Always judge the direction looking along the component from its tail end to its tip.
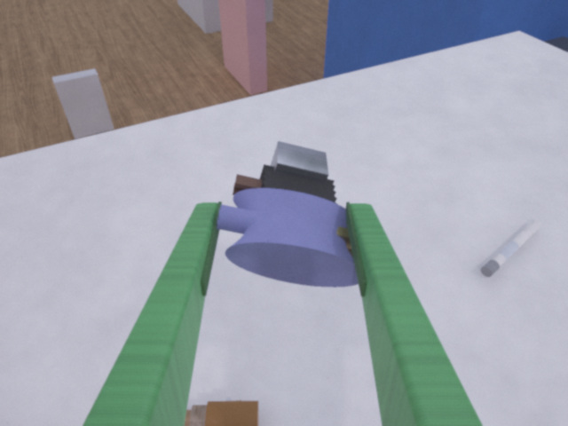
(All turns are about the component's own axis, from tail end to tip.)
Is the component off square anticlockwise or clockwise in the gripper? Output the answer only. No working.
clockwise
